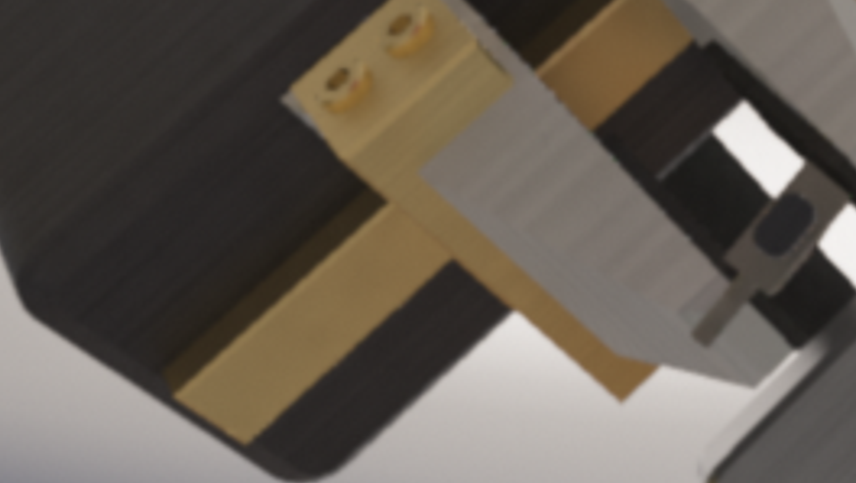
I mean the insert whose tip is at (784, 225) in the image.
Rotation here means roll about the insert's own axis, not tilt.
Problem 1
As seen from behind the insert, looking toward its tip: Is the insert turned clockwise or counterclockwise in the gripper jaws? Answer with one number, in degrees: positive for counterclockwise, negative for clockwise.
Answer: -7.3

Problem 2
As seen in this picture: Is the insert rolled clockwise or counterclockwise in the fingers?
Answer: counterclockwise

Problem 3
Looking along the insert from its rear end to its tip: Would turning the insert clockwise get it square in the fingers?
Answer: no

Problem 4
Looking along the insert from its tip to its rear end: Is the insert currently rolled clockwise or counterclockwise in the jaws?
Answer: counterclockwise

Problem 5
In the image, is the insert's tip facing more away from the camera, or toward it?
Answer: toward
